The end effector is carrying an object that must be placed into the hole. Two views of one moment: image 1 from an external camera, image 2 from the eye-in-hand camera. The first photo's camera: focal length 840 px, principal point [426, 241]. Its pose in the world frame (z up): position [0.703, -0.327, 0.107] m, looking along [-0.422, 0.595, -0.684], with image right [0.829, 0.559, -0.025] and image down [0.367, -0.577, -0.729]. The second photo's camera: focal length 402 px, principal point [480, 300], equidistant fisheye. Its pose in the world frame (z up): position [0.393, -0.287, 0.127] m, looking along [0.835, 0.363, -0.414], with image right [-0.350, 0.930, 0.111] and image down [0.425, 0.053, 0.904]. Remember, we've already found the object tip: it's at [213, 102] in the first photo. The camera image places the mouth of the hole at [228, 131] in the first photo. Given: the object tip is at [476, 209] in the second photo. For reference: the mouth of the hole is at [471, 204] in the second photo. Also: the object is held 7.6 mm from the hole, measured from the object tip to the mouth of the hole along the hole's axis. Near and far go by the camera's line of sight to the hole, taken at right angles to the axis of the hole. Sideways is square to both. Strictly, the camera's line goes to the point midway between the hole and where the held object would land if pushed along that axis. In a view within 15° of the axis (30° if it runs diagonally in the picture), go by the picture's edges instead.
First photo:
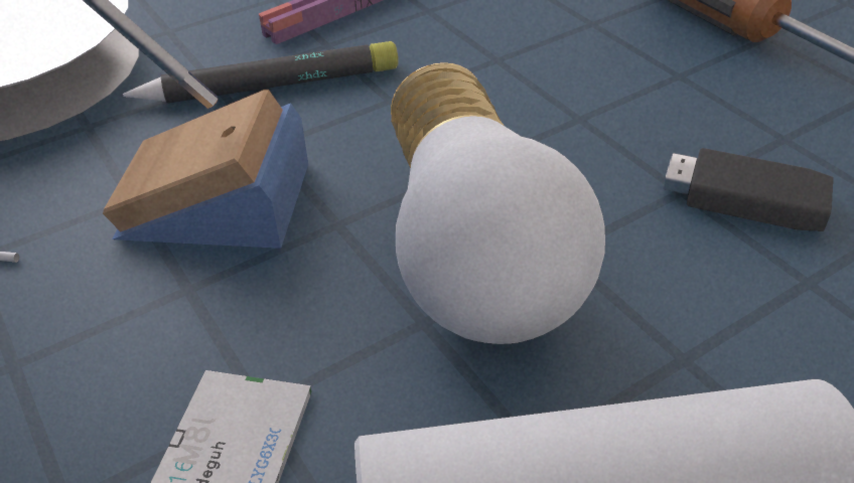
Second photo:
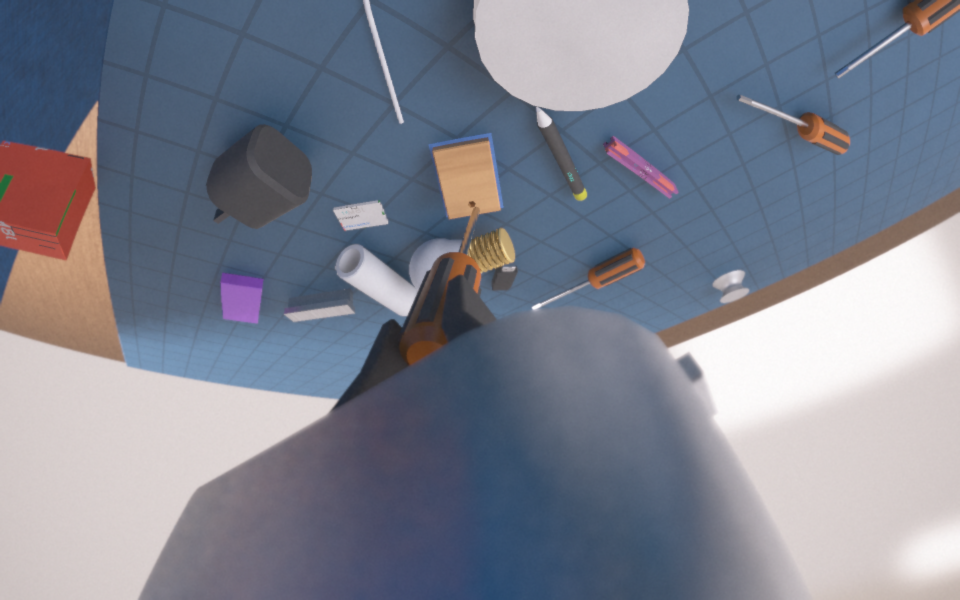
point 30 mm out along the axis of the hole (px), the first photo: [152, 34]
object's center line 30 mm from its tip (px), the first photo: [116, 18]
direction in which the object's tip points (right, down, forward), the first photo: [0.59, 0.54, 0.60]
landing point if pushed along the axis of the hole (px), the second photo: [476, 203]
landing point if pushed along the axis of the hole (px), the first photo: [231, 125]
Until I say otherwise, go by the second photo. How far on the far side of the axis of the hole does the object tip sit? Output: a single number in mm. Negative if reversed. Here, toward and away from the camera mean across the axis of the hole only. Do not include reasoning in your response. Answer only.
-0.3
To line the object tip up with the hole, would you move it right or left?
left
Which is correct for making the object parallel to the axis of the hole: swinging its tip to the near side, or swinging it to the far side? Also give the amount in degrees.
near side, 8°
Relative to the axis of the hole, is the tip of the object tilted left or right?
right
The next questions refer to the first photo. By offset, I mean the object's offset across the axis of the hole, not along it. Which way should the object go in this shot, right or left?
It should go left.
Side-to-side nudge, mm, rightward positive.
-1.5 mm
